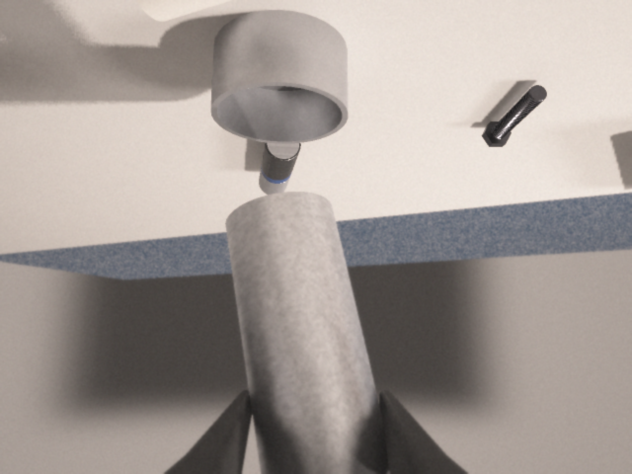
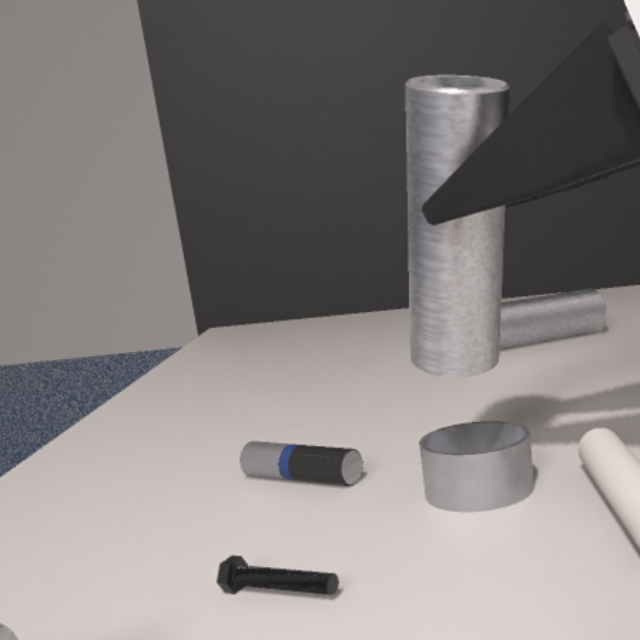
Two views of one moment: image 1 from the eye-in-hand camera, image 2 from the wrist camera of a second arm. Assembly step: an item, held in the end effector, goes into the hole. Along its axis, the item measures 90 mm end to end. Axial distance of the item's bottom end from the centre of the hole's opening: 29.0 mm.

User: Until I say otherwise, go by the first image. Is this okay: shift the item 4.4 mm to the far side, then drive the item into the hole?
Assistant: Not yet. That move goes the wrong way. Swing the item's rear end 10 deg left and 12 deg to the far side, pivoting on its leading end. Move the item 4.4 mm to the near side. Then guide it straight in.
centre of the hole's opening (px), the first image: (280, 117)
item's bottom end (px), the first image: (279, 218)
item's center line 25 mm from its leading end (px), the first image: (295, 302)
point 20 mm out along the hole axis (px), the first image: (279, 183)
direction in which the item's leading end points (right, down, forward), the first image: [-0.20, -0.91, 0.37]
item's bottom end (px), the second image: (454, 357)
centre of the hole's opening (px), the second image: (474, 437)
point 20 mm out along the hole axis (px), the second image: (469, 382)
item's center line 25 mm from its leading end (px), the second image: (455, 289)
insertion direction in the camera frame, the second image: [0.08, 0.96, 0.26]
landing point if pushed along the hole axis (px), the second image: (462, 437)
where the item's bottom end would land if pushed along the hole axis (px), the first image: (281, 123)
